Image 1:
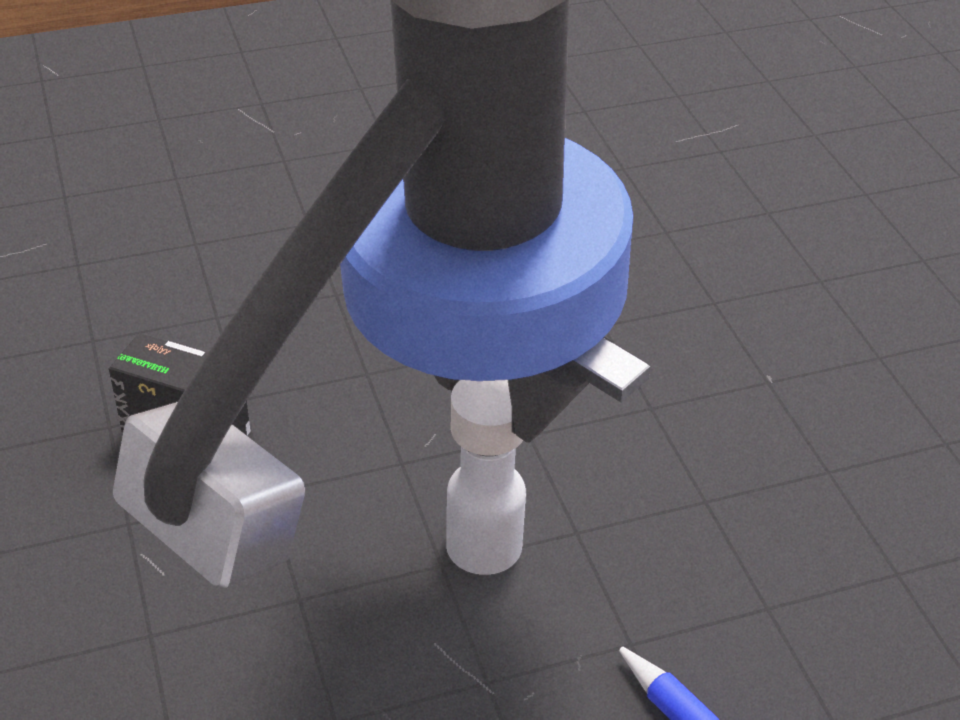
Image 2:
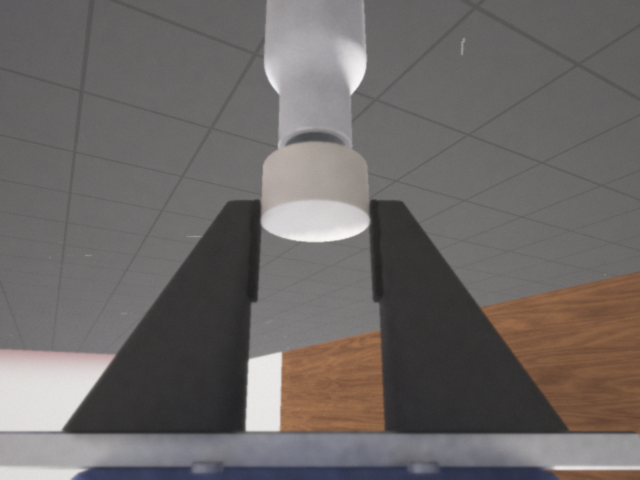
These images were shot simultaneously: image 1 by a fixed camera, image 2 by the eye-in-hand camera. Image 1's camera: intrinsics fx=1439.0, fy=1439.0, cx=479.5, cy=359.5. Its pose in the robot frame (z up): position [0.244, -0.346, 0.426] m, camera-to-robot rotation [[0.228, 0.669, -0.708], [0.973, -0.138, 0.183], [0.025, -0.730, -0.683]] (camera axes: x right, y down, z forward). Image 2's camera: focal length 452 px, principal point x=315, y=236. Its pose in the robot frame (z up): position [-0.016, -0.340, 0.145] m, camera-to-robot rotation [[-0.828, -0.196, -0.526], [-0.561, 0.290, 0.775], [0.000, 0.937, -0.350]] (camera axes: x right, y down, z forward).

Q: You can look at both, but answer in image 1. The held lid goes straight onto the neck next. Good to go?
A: Yes. It's lined up and straight, so slide it straight on.
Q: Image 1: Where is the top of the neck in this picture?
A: x=488, y=440
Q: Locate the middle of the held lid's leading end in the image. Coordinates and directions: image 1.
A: x=488, y=428
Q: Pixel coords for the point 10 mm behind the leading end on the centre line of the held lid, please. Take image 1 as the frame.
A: x=489, y=406
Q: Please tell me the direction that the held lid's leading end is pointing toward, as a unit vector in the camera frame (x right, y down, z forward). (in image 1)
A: [-0.02, 0.73, 0.68]
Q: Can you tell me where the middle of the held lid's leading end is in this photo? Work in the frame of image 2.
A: x=315, y=169
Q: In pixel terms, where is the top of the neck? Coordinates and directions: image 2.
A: x=315, y=148
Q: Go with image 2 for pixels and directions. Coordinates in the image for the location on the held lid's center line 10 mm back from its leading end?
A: x=315, y=207
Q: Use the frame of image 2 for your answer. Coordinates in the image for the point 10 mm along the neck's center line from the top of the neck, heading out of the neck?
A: x=315, y=186
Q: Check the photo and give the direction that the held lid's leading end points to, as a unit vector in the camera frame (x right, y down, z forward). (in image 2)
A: [0.00, -0.94, 0.35]
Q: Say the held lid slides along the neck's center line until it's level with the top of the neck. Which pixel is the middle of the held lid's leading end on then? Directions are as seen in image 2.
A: x=315, y=148
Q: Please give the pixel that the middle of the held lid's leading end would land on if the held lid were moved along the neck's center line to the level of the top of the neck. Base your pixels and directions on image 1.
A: x=488, y=440
